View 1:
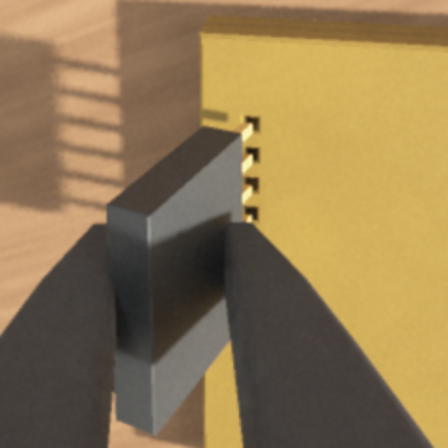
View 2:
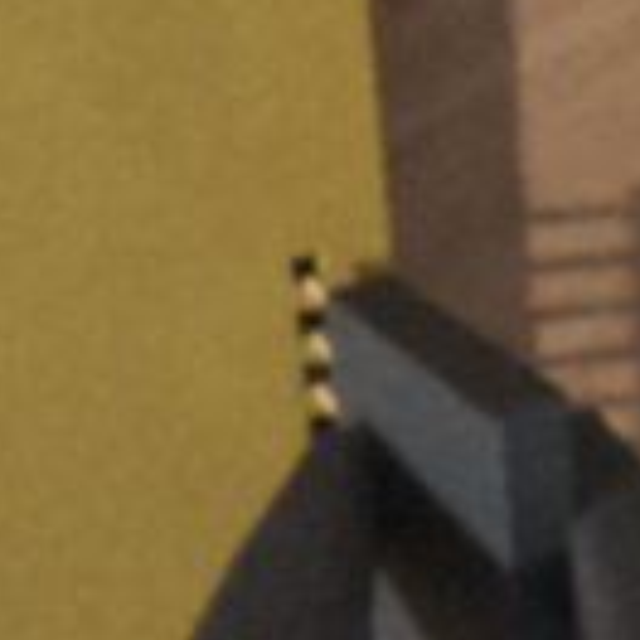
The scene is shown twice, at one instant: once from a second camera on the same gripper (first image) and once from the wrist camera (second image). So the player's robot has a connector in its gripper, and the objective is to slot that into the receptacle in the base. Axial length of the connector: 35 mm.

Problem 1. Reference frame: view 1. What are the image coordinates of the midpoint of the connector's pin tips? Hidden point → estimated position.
(246, 204)
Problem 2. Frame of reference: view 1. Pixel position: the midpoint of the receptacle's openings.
(249, 199)
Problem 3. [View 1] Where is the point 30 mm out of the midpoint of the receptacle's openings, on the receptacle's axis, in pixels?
(212, 311)
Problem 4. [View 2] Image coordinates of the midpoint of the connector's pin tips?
(328, 416)
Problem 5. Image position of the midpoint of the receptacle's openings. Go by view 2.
(321, 401)
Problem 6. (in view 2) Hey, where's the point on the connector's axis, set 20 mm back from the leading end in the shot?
(441, 519)
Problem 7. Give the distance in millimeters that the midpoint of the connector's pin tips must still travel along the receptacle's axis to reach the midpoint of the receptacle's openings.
2 mm
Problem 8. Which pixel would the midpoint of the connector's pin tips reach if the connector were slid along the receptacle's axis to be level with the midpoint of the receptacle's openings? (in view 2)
(324, 405)
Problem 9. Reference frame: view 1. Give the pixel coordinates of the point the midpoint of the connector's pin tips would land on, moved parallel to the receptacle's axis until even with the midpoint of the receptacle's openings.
(248, 197)
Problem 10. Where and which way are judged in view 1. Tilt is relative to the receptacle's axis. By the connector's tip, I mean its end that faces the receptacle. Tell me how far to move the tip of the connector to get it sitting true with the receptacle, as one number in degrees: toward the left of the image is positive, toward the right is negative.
14°
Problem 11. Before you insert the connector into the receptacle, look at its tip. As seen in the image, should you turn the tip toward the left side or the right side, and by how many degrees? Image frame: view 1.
The left side, 14 degrees
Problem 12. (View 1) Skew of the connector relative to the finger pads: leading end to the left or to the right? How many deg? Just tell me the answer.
29 degrees right
